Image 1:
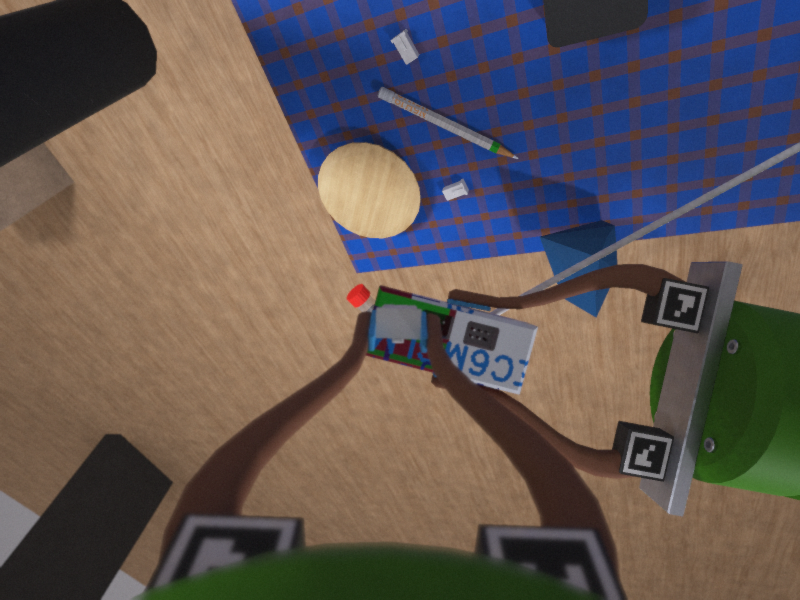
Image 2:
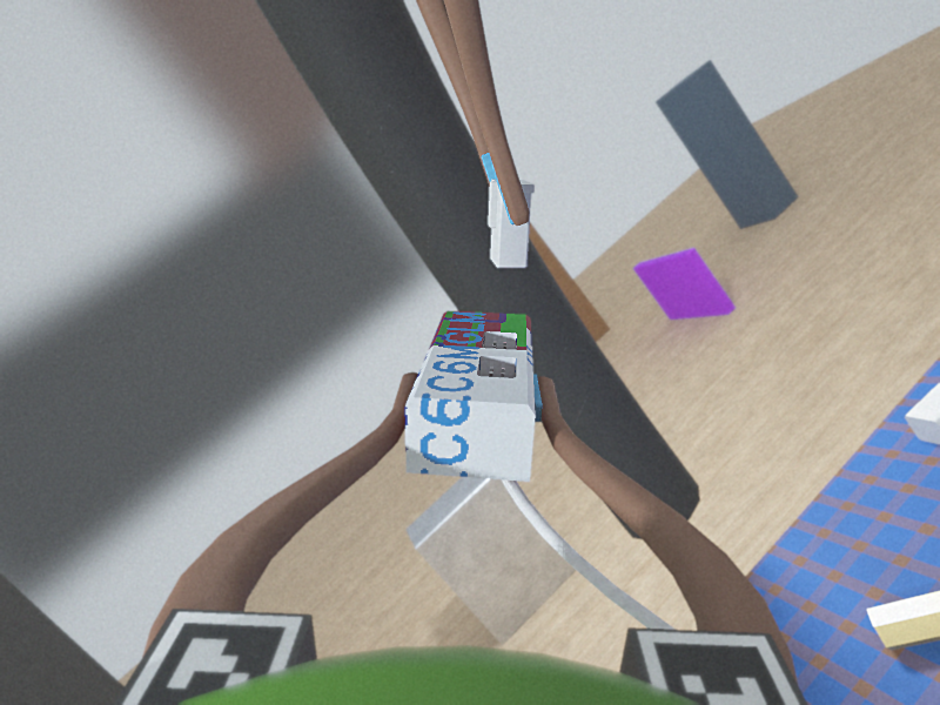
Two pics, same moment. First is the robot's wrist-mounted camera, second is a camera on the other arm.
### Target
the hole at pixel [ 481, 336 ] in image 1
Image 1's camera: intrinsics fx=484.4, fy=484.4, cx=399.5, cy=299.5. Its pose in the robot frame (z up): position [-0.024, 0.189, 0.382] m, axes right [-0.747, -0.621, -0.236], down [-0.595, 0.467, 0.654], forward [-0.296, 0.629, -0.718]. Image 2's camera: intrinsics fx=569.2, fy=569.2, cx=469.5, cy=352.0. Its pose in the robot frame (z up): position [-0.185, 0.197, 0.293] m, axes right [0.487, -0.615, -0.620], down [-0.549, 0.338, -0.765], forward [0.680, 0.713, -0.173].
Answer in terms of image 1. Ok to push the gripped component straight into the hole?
Not yet. Twist the gripped component 12° clockwise, as seen from its tail end. Shift the gripped component 27.7 mm to the right and 7.9 mm toward the bottom of the picture. Then slide it straight in.
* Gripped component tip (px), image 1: (399, 317)
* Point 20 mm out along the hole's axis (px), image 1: (492, 344)
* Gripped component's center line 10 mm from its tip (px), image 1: (398, 320)
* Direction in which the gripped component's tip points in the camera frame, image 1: [0.01, -0.05, 1.00]
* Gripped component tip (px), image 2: (508, 263)
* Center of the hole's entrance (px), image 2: (497, 366)
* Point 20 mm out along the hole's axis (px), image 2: (501, 275)
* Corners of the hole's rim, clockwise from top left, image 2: (480, 355), (516, 357), (516, 378), (476, 376)
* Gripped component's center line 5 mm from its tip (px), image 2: (509, 243)
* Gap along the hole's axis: 15.7 mm
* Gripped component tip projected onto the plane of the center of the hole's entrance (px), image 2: (504, 322)
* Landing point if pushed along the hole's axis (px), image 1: (399, 312)
